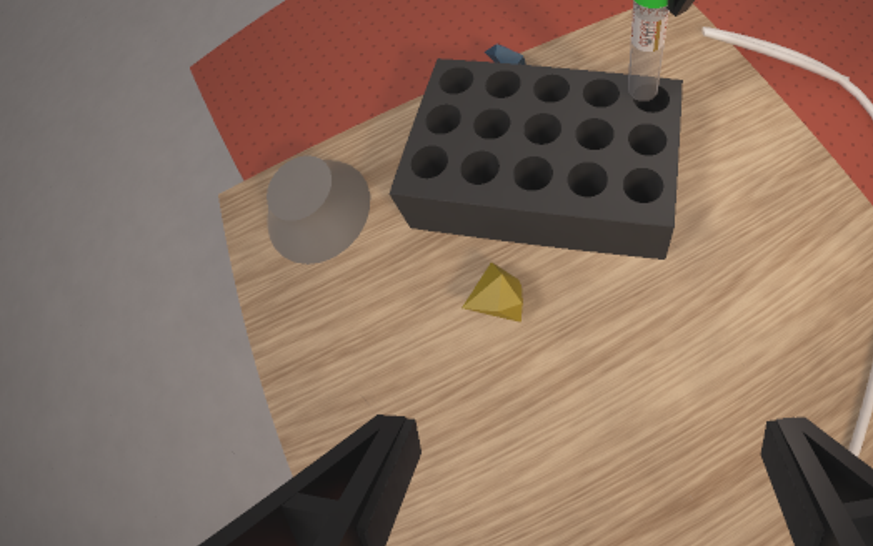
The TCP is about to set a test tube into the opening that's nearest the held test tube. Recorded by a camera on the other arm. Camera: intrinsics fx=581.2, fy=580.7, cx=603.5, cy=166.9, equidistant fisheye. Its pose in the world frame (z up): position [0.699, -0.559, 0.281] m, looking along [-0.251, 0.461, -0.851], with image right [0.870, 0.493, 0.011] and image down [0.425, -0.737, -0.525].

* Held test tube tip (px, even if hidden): [642, 89]
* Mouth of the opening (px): [651, 98]
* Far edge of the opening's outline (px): [652, 84]
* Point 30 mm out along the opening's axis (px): [655, 60]
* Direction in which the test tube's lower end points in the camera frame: [-0.01, 0.47, 0.88]
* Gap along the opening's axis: 6 mm
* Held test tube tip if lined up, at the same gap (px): [652, 90]
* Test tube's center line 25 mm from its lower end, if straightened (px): [645, 57]
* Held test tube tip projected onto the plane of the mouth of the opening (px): [641, 97]

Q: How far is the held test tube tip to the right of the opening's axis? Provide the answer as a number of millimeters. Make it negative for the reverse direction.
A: -5

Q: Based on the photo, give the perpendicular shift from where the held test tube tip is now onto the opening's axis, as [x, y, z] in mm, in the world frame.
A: [4.5, 2.2, 0.0]

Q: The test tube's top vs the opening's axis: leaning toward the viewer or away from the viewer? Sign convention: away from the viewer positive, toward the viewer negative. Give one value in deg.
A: -3

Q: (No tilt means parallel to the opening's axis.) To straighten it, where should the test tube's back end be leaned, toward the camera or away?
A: It should be leaned away from the camera.

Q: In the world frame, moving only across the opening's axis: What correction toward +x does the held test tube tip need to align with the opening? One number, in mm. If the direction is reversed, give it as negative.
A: 5

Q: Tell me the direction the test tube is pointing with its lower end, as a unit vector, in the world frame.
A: [-0.02, 0.05, -1.00]

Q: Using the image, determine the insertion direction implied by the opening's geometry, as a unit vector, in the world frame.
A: [0.00, 0.00, -1.00]

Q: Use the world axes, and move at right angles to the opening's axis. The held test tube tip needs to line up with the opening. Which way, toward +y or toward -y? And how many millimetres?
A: 2 mm +y
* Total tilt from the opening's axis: 3°
